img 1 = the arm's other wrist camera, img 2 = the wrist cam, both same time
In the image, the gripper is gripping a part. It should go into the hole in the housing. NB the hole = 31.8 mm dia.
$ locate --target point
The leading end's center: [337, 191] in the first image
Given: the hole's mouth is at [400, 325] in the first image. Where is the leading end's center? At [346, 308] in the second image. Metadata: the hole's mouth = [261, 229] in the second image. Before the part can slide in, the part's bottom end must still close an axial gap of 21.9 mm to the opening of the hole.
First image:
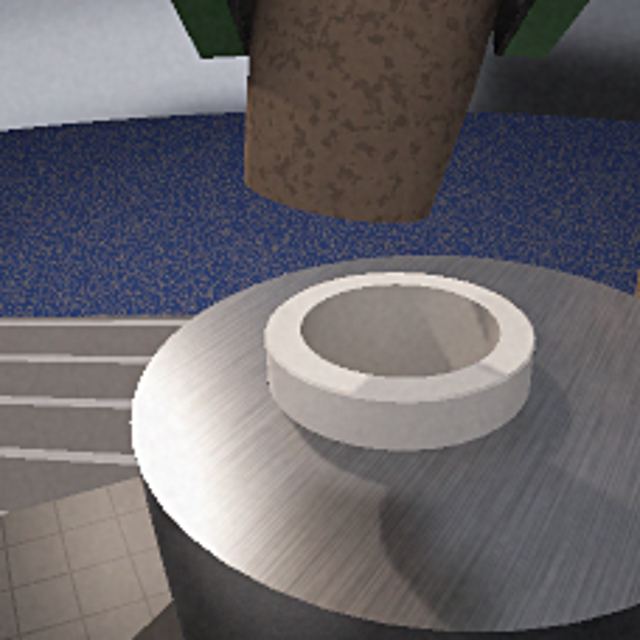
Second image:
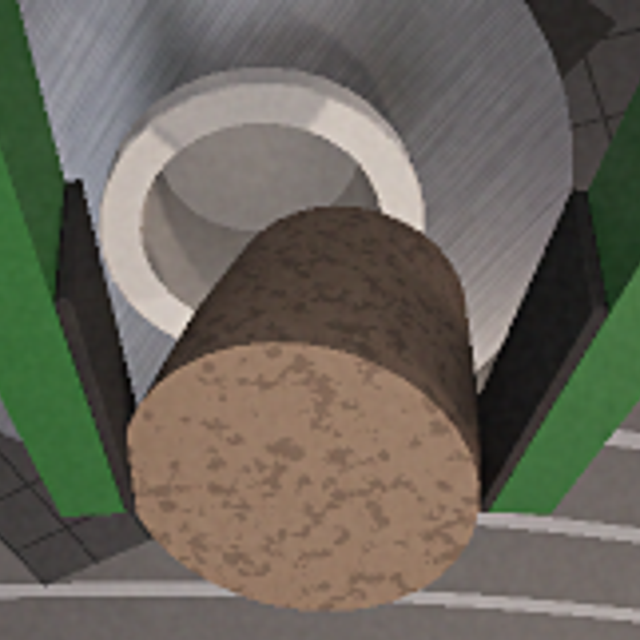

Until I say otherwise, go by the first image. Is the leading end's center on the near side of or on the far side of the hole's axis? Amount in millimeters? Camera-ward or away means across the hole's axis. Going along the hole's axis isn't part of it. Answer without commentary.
0 mm

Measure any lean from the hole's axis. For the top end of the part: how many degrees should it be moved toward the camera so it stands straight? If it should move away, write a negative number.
+3°

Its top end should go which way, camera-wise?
Toward the camera.

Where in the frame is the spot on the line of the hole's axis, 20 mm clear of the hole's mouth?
[403, 204]

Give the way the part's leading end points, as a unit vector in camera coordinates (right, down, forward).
[-0.19, 0.88, 0.44]

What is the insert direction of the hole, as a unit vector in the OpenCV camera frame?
[0.00, 0.87, 0.49]

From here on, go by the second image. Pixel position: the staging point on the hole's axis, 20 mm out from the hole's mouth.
[263, 296]

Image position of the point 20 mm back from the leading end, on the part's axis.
[321, 402]

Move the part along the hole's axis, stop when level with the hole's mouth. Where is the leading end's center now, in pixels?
[334, 233]

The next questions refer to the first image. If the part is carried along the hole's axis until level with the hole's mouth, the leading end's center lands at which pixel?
[340, 324]

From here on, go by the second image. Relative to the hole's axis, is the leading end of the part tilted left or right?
right

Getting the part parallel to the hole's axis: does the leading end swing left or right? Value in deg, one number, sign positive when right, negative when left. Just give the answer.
-12
